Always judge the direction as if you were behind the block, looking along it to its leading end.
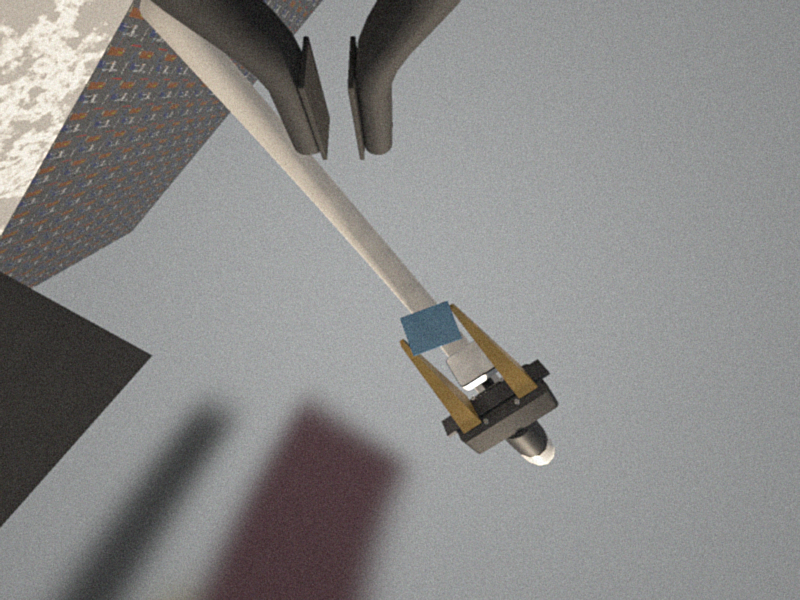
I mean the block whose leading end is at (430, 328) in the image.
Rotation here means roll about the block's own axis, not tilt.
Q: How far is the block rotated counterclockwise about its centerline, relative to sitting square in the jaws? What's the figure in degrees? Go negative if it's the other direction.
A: 15
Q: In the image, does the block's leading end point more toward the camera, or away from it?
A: toward
